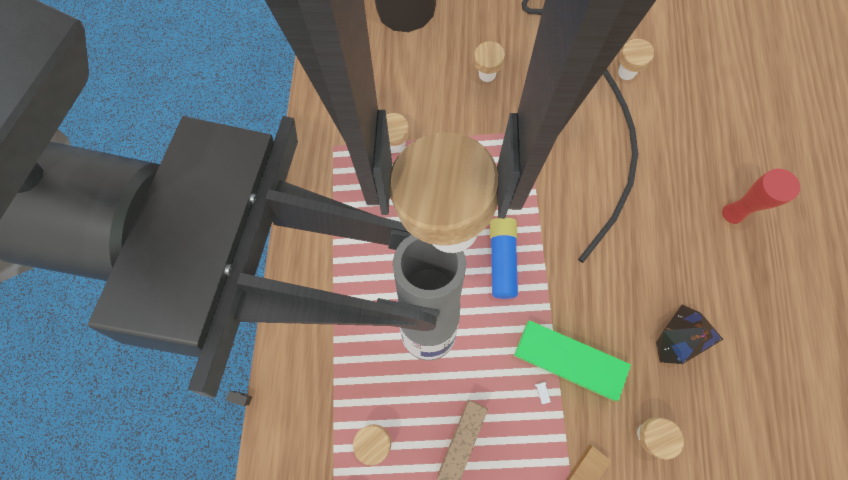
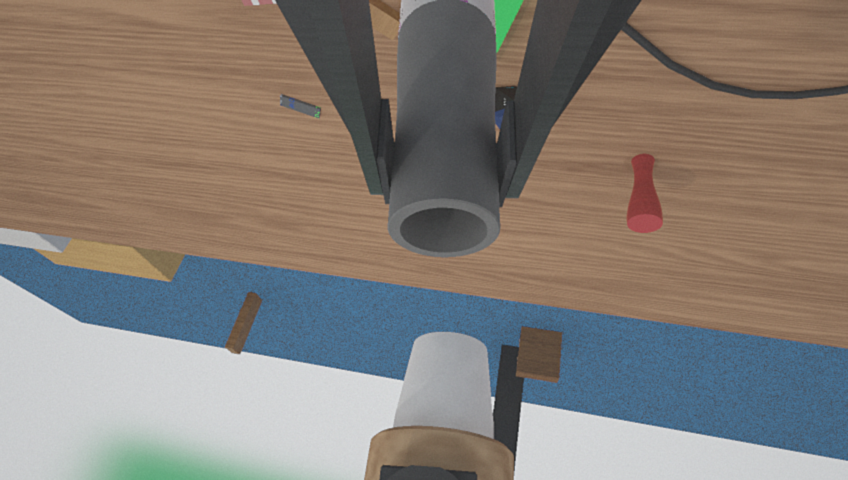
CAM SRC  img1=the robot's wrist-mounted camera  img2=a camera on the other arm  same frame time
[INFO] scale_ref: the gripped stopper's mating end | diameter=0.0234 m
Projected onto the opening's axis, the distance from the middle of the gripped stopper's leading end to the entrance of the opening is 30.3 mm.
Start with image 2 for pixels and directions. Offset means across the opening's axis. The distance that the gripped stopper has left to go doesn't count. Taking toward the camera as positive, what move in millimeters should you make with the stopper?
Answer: 8 mm

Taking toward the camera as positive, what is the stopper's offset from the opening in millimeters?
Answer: -8 mm

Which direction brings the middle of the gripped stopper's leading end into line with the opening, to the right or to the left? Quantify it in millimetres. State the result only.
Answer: 2 mm left

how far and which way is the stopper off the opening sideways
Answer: 2 mm right

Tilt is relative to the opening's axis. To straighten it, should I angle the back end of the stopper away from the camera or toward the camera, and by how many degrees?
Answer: Away from the camera, 7 degrees

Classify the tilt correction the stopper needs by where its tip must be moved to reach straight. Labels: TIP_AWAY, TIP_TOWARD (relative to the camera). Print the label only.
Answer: TIP_TOWARD

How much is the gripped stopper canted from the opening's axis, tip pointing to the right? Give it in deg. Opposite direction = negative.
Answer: 4

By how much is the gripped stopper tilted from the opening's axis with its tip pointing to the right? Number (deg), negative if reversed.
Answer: 4

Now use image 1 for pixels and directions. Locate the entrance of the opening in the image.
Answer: x=429, y=262

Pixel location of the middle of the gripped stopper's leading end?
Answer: x=452, y=228

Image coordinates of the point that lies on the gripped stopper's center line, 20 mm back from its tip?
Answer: x=447, y=204

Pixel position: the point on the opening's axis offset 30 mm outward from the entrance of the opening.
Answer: x=429, y=231

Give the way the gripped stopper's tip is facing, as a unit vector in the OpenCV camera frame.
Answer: [0.13, 0.37, 0.92]

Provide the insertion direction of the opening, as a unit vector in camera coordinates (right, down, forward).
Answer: [0.01, 0.42, 0.91]

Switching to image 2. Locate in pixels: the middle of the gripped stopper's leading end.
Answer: x=450, y=348

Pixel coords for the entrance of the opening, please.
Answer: x=443, y=231

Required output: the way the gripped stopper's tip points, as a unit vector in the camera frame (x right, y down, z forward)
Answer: [0.11, -0.80, 0.59]

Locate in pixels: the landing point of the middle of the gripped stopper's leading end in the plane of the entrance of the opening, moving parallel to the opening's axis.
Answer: x=451, y=246

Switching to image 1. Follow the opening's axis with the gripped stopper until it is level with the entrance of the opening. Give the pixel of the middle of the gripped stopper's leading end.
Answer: x=449, y=260

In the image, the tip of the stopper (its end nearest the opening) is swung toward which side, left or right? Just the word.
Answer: right

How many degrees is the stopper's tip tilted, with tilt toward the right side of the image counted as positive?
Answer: 7°
